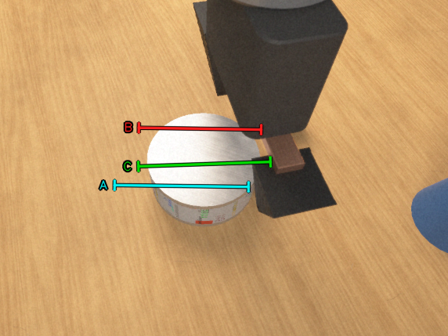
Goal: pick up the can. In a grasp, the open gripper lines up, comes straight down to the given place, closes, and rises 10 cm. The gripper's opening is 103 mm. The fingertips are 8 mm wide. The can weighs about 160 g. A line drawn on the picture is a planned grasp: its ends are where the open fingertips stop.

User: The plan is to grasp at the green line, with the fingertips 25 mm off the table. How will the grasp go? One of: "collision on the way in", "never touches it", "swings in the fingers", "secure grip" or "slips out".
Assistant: secure grip
